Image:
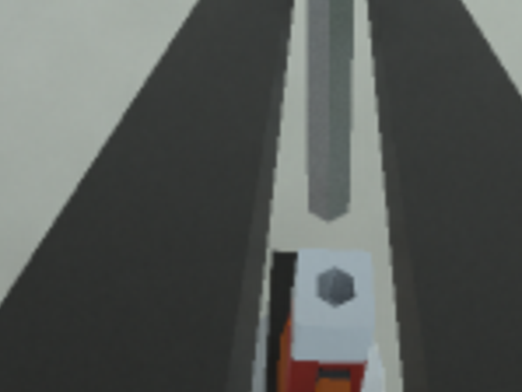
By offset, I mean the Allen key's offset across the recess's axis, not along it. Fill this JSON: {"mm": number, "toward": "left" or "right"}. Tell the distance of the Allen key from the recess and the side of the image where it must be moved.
{"mm": 4, "toward": "right"}
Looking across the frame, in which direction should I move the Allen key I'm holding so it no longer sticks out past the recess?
To the right.
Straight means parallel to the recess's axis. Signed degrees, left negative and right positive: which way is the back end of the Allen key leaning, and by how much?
-5.7°
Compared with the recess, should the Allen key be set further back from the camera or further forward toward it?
Further back
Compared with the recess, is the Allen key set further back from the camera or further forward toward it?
Further forward
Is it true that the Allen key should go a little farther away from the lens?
Yes
